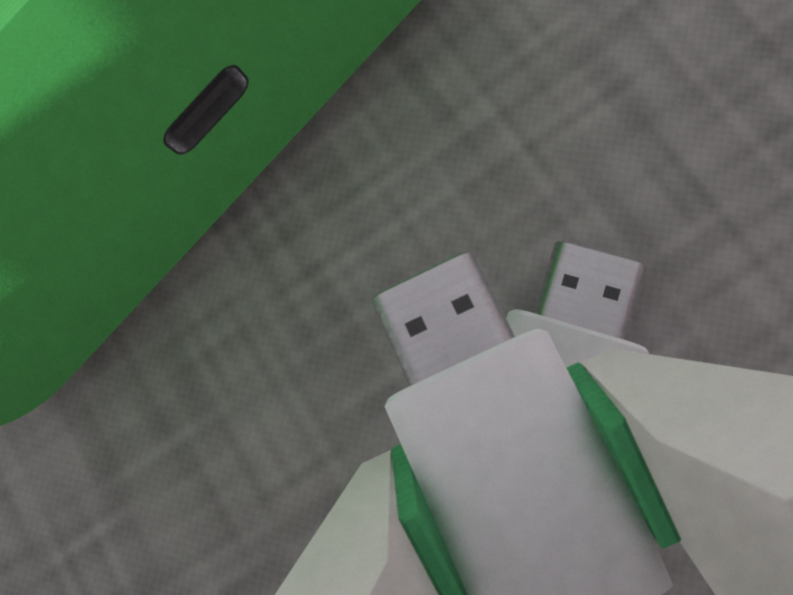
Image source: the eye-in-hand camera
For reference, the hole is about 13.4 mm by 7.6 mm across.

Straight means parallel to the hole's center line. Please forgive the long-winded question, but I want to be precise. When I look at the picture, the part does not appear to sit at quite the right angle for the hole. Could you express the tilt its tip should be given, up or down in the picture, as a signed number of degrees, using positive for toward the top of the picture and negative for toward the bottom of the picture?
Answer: -21°
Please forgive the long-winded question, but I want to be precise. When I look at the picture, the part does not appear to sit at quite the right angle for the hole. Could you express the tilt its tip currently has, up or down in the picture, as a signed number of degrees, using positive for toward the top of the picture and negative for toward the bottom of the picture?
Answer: +21°
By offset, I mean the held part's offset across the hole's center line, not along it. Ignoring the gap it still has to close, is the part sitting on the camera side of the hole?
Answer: Yes
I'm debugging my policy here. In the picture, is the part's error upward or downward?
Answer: Upward
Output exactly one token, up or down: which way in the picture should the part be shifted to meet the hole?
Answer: down
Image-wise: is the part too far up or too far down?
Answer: Too far up
